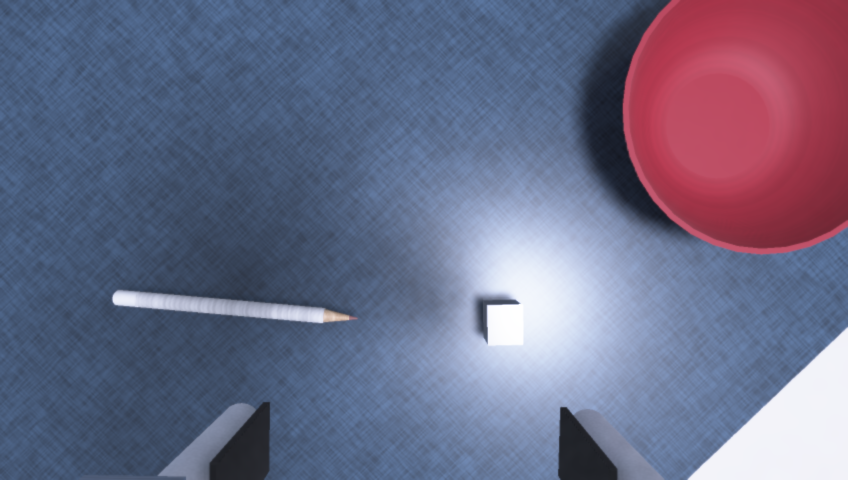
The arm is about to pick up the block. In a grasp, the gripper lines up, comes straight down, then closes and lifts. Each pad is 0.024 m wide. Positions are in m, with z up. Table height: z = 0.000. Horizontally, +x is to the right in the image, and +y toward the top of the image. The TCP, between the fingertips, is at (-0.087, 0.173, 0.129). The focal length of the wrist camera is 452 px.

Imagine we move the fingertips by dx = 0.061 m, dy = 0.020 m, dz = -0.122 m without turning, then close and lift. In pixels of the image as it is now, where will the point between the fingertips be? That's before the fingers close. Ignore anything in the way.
(516, 312)

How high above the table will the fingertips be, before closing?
0.007 m

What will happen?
It's held firmly, and lifts cleanly.

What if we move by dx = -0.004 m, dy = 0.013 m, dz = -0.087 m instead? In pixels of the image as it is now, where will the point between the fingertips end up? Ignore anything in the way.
(408, 338)

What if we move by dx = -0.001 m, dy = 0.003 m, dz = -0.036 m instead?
(412, 392)
